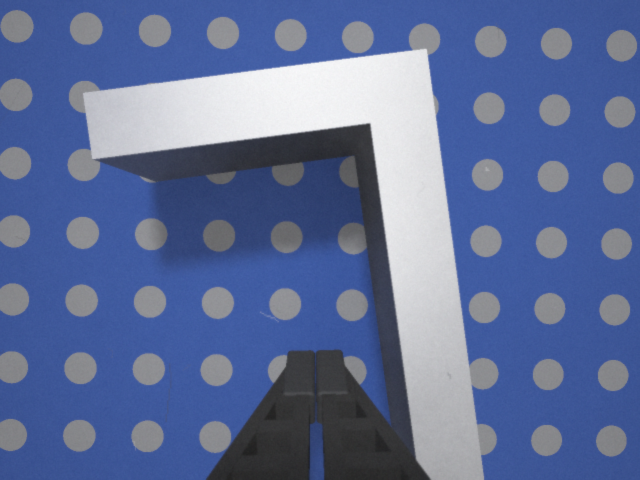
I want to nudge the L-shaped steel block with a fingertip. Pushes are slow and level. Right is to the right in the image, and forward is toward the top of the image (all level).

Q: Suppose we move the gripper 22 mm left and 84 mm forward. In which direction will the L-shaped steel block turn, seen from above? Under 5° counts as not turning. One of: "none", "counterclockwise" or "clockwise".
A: clockwise

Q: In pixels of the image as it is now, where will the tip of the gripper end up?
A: (239, 74)

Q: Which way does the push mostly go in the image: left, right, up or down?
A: up

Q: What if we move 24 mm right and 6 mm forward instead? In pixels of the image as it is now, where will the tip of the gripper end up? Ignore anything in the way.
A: (396, 342)
